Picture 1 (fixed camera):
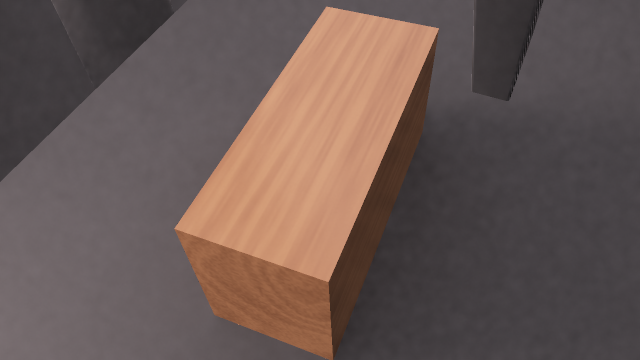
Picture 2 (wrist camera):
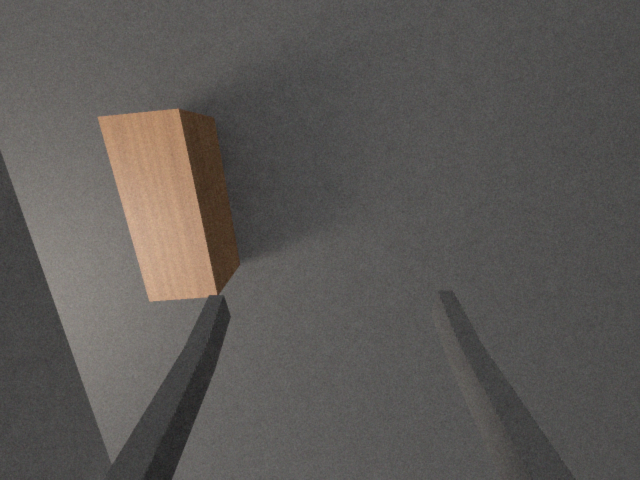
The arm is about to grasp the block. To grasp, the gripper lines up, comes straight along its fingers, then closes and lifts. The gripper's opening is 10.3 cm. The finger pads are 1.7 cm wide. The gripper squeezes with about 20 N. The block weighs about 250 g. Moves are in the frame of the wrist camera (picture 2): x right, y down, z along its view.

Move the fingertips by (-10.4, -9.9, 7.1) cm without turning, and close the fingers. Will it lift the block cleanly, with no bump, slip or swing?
Yes

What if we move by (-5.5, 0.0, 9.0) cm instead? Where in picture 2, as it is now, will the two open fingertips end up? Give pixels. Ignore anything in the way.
(192, 282) and (321, 279)

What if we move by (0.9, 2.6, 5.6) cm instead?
(264, 327) and (416, 324)

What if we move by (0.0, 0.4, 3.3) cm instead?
(243, 300) and (413, 297)

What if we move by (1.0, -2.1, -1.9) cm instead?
(236, 268) and (472, 263)

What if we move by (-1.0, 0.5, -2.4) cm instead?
(187, 330) and (430, 326)

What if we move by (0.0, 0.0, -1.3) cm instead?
(219, 312) and (444, 308)

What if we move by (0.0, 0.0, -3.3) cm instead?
(202, 324) and (465, 320)

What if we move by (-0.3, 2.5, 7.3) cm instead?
(253, 319) and (393, 317)
